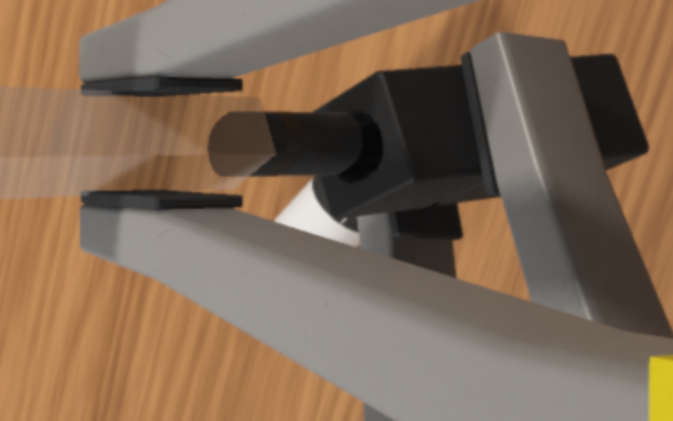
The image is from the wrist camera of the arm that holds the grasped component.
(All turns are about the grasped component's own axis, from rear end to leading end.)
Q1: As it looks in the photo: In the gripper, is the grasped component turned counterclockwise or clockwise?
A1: Counterclockwise
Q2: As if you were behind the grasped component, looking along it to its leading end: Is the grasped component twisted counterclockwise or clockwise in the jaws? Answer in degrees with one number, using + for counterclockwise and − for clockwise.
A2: +26
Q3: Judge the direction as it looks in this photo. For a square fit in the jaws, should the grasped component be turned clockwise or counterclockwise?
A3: Clockwise
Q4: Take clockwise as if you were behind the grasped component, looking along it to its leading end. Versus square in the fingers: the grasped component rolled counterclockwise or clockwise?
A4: Counterclockwise
